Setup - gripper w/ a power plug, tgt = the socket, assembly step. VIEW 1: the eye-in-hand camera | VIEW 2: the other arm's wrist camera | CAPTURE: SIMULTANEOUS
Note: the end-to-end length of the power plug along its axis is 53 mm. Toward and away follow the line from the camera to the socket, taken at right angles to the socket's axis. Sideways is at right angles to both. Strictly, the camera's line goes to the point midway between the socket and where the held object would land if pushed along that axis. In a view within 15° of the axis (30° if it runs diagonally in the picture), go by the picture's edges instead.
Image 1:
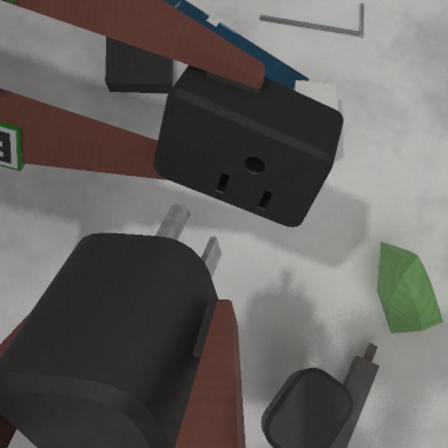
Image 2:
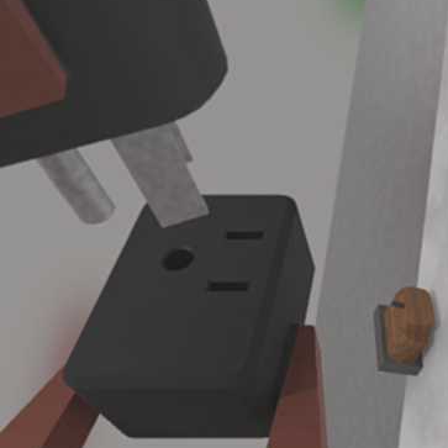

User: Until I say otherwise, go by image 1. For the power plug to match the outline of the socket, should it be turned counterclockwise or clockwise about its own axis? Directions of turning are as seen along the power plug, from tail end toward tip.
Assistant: clockwise

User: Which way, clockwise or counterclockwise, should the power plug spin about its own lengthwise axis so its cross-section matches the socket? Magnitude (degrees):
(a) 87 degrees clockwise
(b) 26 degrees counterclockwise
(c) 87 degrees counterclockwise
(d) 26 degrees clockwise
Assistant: d
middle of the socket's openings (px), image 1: (248, 180)
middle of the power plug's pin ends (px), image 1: (187, 228)
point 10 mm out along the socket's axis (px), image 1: (239, 204)
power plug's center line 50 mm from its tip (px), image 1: (91, 422)
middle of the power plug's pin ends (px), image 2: (142, 201)
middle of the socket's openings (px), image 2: (209, 258)
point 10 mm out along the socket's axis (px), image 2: (189, 220)
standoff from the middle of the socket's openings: 23 mm
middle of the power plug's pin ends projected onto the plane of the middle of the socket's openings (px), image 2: (199, 298)
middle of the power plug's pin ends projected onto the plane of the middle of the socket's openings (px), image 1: (216, 169)

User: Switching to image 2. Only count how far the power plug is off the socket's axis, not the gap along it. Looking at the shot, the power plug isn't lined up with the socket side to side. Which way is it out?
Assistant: Left

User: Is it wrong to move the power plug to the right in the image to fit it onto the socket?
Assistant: No
